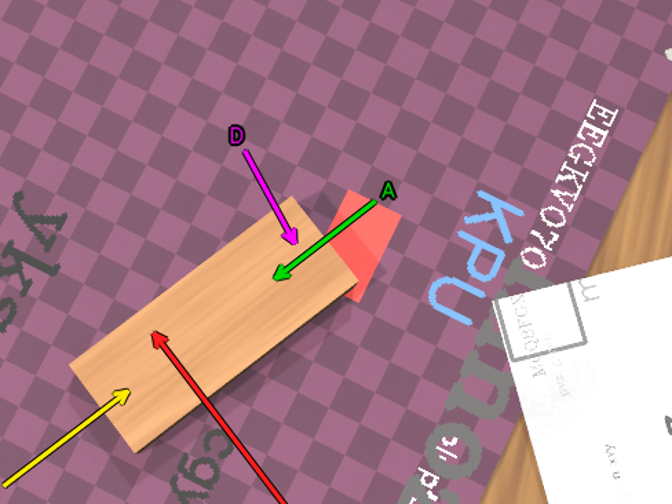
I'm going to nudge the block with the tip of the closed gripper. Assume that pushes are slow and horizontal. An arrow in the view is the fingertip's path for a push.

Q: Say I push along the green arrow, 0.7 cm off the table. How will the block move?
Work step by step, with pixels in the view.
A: The push goes from (374, 202) to (276, 277).
In the view, it goes mostly left.
The center of mass is at (214, 325).
The push's line passes through the center of mass.
Pushing left, through the center of mass, slides it with almost no turn.
Answer: It slides along with almost no turn.
